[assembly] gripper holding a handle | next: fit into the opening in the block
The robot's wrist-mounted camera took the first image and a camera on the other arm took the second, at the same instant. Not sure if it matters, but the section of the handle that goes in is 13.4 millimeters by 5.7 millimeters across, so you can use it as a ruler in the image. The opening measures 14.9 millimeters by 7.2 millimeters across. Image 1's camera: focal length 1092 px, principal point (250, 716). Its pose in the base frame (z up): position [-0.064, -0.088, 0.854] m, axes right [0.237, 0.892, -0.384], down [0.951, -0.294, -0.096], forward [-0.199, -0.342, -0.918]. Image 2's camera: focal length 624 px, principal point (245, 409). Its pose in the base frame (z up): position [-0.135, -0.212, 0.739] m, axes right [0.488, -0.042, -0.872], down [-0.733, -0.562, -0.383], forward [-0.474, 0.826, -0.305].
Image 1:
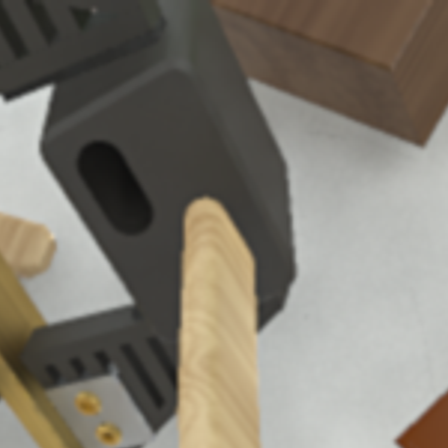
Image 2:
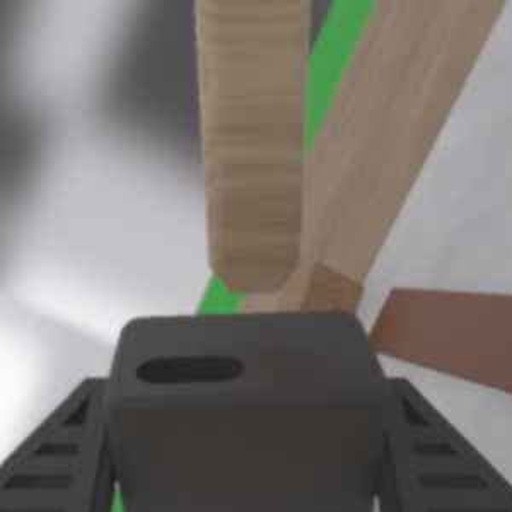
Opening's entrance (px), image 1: (115, 189)
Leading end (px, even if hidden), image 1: (220, 228)
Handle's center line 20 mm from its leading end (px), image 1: (220, 301)
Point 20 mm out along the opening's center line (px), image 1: (107, 258)
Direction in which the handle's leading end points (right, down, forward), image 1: [-0.02, -0.77, 0.63]
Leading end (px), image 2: (254, 289)
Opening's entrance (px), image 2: (190, 369)
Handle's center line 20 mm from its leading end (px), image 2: (253, 144)
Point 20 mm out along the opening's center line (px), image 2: (179, 222)
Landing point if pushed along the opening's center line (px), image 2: (255, 326)
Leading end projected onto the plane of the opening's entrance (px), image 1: (220, 208)
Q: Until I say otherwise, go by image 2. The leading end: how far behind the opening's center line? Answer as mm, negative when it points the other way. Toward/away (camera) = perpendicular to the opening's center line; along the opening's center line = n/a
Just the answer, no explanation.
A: 12.3
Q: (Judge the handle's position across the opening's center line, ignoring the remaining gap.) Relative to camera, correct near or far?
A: Near
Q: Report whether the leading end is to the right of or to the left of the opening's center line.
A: Right
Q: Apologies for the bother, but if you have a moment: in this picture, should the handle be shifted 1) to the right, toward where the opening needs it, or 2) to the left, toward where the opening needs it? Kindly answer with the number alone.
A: 2
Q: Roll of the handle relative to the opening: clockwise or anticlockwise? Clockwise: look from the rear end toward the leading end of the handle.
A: Anticlockwise
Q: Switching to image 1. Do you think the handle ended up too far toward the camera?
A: No
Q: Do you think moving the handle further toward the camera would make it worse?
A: No
